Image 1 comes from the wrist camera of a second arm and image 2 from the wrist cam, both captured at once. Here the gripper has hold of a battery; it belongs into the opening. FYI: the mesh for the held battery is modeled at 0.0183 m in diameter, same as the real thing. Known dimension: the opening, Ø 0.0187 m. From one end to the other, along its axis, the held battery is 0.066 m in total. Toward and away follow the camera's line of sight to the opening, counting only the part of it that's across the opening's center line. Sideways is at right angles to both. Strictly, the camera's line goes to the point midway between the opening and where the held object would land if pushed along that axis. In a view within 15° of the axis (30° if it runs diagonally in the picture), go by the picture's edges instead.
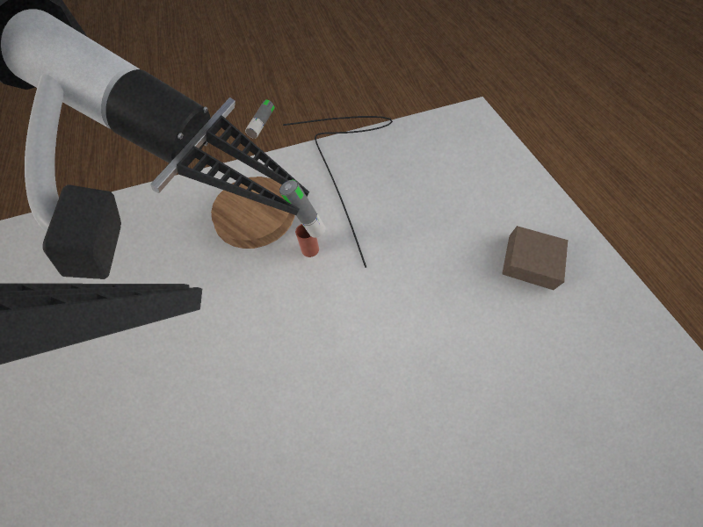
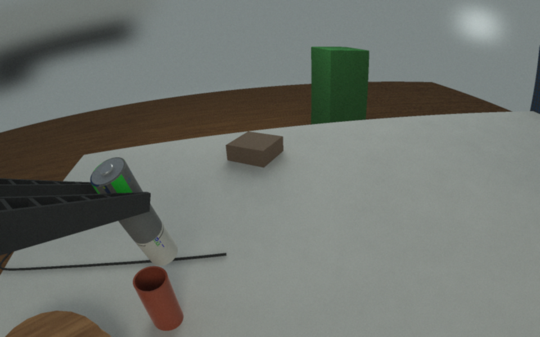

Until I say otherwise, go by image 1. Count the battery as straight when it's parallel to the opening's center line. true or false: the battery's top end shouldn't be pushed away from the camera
true
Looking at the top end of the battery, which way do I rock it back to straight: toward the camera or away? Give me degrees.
Toward the camera, 8°
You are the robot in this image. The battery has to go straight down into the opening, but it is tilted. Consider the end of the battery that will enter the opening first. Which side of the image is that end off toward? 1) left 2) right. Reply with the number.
2
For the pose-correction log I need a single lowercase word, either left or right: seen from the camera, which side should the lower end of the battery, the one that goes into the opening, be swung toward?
left
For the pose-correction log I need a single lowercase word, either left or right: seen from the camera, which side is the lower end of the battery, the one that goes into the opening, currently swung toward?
right
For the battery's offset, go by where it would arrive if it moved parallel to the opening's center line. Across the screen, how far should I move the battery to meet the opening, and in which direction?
12.8 mm to the left
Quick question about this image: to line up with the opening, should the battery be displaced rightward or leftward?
It should be displaced leftward.
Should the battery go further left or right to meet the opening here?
left
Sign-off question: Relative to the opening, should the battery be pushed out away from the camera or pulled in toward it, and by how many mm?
Out away from the camera, 8.8 mm
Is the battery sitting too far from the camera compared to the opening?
No
